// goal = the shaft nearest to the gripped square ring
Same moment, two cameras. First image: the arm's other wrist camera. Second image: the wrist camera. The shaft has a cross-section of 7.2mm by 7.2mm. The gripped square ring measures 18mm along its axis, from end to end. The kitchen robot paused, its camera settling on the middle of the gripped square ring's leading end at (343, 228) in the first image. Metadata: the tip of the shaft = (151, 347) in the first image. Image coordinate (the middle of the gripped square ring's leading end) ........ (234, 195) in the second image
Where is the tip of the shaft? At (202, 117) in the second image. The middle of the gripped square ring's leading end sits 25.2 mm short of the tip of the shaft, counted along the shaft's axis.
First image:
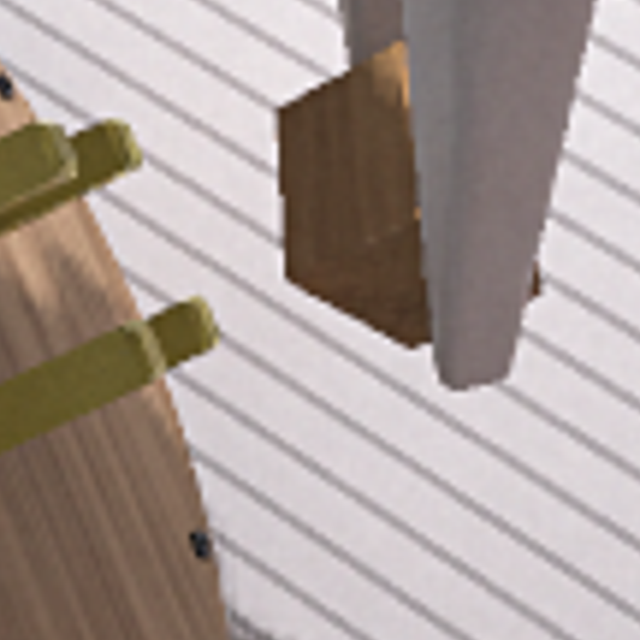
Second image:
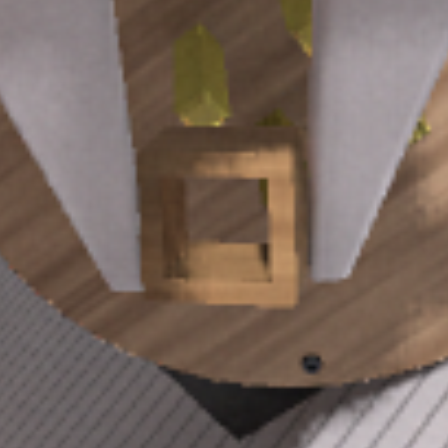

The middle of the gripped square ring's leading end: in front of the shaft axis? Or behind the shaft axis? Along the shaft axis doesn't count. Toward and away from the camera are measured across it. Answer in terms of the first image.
Behind
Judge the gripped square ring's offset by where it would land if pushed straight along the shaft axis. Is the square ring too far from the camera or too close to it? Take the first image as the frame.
Too far from the camera, by 3 mm.
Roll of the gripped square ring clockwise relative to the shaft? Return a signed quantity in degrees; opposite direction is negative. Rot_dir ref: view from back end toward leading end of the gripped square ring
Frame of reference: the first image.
36
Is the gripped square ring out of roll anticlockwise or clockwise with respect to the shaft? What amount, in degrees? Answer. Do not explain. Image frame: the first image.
36° clockwise
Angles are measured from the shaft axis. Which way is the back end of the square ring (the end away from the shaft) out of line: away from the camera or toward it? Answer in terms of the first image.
Toward it
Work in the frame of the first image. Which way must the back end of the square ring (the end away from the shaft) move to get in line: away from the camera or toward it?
Away from the camera
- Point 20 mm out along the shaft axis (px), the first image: (306, 273)
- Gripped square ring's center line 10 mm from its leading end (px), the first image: (413, 195)
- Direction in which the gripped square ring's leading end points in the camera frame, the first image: [-0.76, 0.45, 0.47]
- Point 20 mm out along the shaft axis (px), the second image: (206, 174)
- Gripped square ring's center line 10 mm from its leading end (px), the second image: (224, 213)
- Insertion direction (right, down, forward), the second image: [0.03, -0.41, 0.91]
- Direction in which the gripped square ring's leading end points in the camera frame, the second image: [0.25, -0.15, 0.96]
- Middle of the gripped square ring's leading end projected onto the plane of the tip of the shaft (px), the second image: (226, 121)
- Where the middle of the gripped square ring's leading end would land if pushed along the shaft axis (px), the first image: (150, 320)
